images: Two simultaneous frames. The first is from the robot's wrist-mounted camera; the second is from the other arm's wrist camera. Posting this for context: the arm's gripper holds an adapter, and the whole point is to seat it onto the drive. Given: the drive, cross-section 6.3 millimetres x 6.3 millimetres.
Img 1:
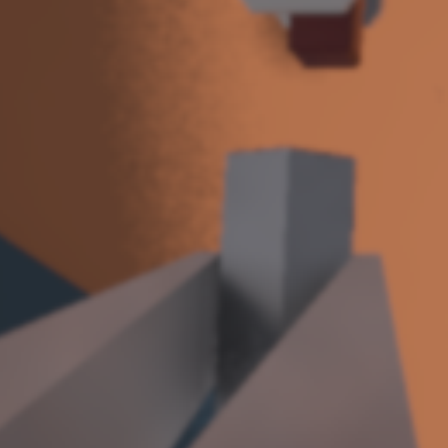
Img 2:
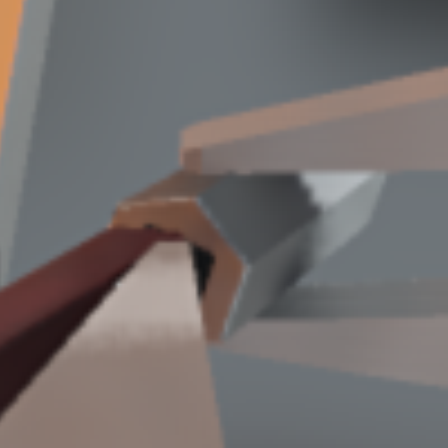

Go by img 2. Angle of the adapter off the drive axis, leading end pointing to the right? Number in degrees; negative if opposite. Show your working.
Leading end at (168, 274)
30 mm back along its center line: (282, 197)
If it were straight, that would be at (282, 197)
The difference has a component of 0.0 px to the right
At about 9.79 px/mm, that's 0.0 / 9.79 = 0.0 mm
Its back end leans asin(0.0 / 30) = 0° that way
Answer: 0
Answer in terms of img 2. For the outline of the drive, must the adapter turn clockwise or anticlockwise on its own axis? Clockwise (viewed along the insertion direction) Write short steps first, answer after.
Across its leading end, its midline runs from (103, 243) to (235, 304)
Matched to the drive, that would run from (99, 268) to (239, 279)
So it's rolled about 20° anticlockwise
Answer: clockwise
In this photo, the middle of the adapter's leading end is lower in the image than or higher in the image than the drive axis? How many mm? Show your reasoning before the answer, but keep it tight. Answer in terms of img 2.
Leading end at (168, 274), drive at (148, 267)
Gap along the axis ≈ 9.4 mm
Pushed straight on, it lands at (124, 304)
Its miss has a component of 38.9 px toward the bottom of the picture
Scale that way ≈ 12.46 px/mm
Offset = 38.9 / 12.46 = 3.1 mm
Answer: 3.1 mm lower
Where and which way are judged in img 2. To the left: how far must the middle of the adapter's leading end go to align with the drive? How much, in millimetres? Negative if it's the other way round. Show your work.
Leading end at (168, 274), drive at (148, 267)
Gap along the axis ≈ 9.4 mm
Pushed straight on, it lands at (124, 304)
Its miss has a component of 26.1 px to the left
Scale that way ≈ 11.87 px/mm
Offset = 26.1 / 11.87 = 2.2 mm
Answer: -2.2
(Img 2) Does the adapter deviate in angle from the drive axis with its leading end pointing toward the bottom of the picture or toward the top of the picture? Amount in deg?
0°
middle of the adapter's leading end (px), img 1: (292, 161)
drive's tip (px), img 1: (324, 61)
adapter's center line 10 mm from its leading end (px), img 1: (288, 263)
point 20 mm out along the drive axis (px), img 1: (315, 266)
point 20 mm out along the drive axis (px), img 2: (235, 210)
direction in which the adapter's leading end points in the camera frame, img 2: [-0.21, 0.18, -0.96]
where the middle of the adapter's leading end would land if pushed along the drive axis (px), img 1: (297, 67)
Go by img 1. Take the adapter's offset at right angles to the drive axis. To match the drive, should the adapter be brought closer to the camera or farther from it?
Closer
